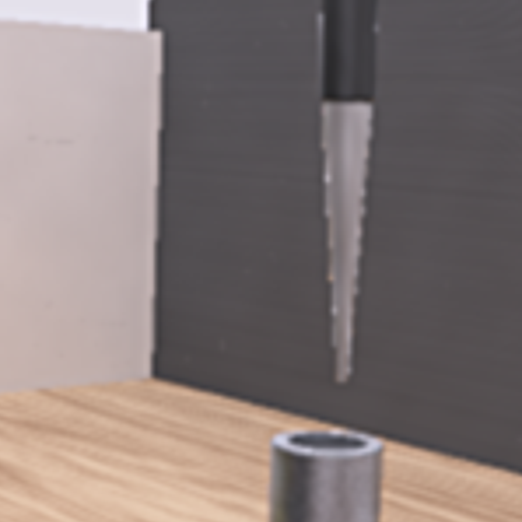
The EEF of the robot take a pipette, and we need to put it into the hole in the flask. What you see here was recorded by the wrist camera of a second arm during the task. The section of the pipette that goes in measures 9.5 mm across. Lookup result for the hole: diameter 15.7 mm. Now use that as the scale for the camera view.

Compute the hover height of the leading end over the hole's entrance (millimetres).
9.7 mm
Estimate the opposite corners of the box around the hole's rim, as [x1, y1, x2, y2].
[286, 433, 368, 450]
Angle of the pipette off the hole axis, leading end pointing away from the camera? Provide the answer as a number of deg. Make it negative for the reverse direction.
0
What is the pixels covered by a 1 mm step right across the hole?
5.3
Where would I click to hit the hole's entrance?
[327, 441]
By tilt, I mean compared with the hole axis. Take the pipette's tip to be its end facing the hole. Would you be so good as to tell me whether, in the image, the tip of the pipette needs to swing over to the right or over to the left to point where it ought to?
It needs to swing 2° over to the left.
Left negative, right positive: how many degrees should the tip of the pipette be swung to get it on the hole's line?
-2°
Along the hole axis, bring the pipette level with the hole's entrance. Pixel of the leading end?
[339, 429]
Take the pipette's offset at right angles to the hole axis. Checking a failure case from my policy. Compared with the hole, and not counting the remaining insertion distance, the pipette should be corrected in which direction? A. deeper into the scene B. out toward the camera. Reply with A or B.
B
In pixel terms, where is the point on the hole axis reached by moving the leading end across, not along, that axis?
[329, 391]
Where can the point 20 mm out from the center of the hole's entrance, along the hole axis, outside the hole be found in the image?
[332, 337]
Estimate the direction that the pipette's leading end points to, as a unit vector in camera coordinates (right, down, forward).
[-0.01, 0.99, 0.13]
